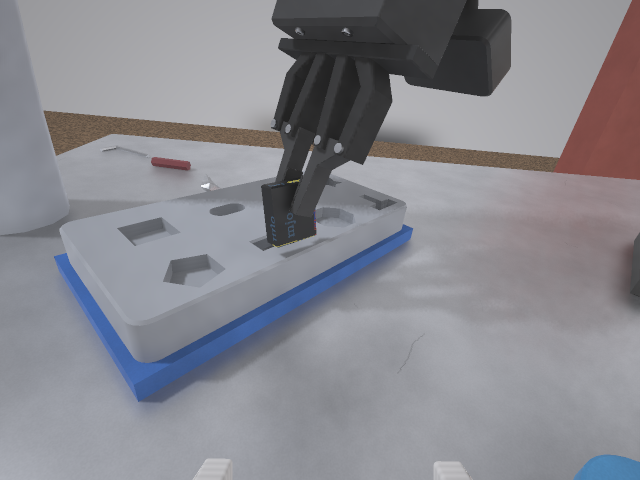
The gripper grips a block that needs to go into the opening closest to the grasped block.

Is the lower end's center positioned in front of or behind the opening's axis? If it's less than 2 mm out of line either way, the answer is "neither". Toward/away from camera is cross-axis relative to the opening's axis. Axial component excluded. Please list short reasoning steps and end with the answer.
Lower end at x=292, y=239, opening at x=275, y=238
Gap along the axis ≈ 8.0 mm
Pushed straight in, it lands at x=291, y=251
Its miss has a component of 12.5 px toward the viewer
Scale that way ≈ 0.85 px/mm
Offset = 12.5 / 0.85 = 14.7 mm
=> in front
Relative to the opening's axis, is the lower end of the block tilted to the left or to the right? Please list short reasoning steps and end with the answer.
Lower end at x=292, y=239
30 mm back along its center line: x=288, y=187
If it were straight, that would be at x=295, y=189
The difference has a component of 7.4 px to the left
At about 1.9 px/mm, that's 7.4 / 1.9 = 3.9 mm
Its tail end leans asin(3.9 / 30) = 7° that way, so its lower end points to the right
=> right
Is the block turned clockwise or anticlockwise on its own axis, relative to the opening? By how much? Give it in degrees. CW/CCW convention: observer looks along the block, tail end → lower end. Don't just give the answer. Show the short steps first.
Across its lower end, its midline runs from x=273, y=245 to x=310, y=234
Matched to the opening, that would run from x=275, y=246 to x=308, y=233
So it's rolled about 8° clockwise
=> clockwise, 8 degrees
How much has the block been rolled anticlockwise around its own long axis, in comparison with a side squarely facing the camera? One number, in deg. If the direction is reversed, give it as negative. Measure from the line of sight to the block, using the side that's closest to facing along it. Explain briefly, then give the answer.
Across its lower end, its midline runs from x=273, y=245 to x=310, y=234
Square to the camera, that would run from x=270, y=241 to x=314, y=237
So it's rolled about 32° anticlockwise
=> 32
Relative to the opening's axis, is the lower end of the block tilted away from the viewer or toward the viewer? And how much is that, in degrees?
toward, 8 degrees
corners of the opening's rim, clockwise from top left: x=251, y=241, x=286, y=228, x=298, y=235, x=263, y=249
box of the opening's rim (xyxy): [251, 228, 298, 249]
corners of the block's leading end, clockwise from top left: x=269, y=243, x=305, y=232, x=314, y=235, x=277, y=247
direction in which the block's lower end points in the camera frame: [0.04, 0.93, 0.37]
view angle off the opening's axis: 61 degrees
